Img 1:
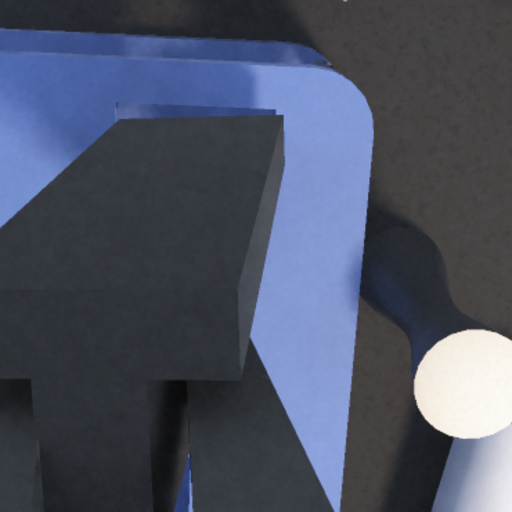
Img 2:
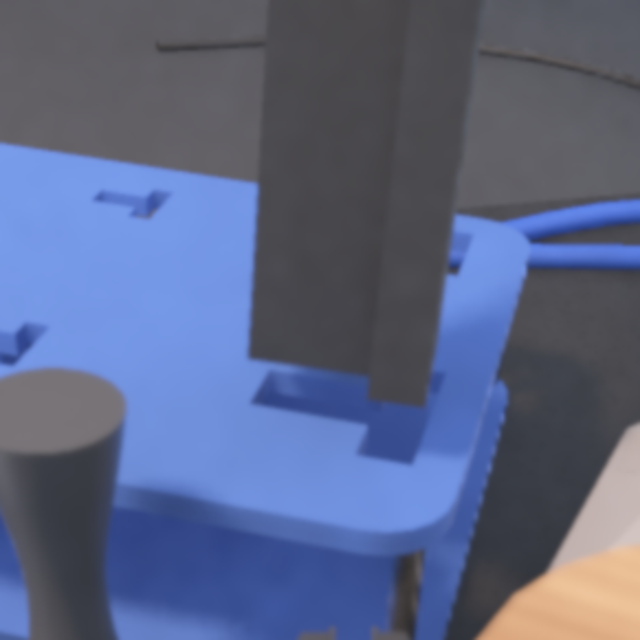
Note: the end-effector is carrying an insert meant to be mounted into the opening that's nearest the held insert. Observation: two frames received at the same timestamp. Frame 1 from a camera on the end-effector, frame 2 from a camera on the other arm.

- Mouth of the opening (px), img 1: [192, 183]
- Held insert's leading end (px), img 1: [204, 197]
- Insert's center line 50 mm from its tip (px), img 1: [165, 277]
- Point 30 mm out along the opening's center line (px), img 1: [197, 226]
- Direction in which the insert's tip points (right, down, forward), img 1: [0.15, -0.21, 0.97]
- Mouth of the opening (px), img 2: [344, 401]
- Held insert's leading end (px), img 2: [342, 359]
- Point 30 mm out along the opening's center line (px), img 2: [353, 238]
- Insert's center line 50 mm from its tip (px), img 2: [374, 38]
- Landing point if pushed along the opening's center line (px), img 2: [340, 407]
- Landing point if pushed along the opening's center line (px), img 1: [202, 185]
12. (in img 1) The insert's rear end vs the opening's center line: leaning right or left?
Left
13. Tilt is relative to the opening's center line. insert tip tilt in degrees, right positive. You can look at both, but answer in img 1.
8
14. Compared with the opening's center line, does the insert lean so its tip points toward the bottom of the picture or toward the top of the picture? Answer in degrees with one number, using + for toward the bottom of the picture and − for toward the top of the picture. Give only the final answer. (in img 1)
1
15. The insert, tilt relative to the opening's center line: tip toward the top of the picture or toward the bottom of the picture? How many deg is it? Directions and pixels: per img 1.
Down, 1 deg
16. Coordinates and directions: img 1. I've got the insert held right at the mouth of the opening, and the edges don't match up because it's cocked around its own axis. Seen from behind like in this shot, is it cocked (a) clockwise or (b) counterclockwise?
b
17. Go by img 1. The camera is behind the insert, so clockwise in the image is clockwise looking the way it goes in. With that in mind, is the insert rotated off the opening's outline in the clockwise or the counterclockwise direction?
It's rotated off in the counterclockwise direction.
